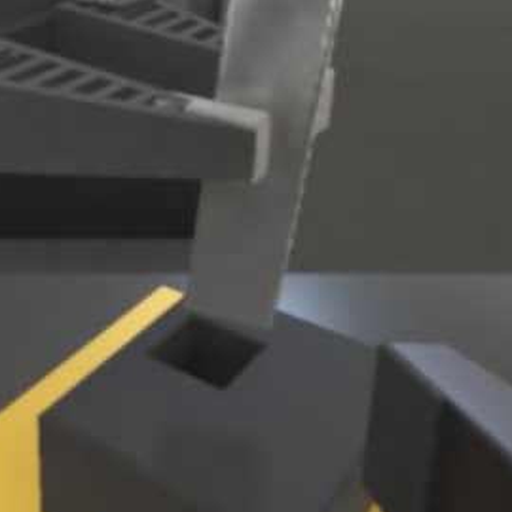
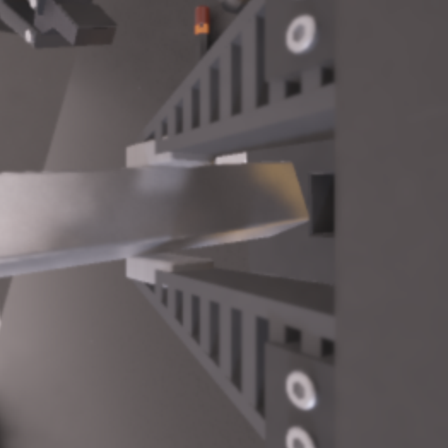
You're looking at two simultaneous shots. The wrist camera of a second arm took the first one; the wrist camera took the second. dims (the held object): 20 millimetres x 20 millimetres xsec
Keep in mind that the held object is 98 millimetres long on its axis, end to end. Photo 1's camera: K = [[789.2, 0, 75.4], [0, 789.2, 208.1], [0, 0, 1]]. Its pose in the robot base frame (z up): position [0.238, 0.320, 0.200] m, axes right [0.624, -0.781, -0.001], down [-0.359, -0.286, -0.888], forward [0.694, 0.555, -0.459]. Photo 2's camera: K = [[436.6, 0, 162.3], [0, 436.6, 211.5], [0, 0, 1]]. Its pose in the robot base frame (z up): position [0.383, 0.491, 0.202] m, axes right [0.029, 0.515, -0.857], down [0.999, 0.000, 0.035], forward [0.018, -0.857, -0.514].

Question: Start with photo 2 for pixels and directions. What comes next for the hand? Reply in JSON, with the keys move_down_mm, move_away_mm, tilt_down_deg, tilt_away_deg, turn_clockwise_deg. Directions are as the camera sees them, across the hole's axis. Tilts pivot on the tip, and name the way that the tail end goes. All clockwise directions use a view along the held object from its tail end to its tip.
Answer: {"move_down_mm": 1.9, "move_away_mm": -6.7, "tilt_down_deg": -3, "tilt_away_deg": -2, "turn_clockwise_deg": 18}
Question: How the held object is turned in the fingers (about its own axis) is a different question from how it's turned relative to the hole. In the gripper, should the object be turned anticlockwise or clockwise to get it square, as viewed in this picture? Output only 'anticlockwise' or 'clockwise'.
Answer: clockwise
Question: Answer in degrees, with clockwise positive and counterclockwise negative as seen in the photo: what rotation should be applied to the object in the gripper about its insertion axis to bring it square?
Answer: +17.9°
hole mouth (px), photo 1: (206, 349)
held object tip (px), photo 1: (234, 297)
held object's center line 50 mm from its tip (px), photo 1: (270, 94)
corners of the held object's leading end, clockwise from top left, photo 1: (201, 268), (282, 286), (270, 330), (182, 308)
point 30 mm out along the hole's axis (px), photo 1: (216, 246)
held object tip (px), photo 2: (278, 199)
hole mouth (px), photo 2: (335, 203)
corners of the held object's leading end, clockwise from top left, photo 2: (252, 182), (291, 159), (310, 220), (267, 237)
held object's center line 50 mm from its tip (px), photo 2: (141, 213)
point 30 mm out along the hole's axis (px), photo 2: (270, 206)
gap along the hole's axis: 19 mm
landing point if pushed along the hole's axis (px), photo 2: (319, 198)
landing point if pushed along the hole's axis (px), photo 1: (226, 363)
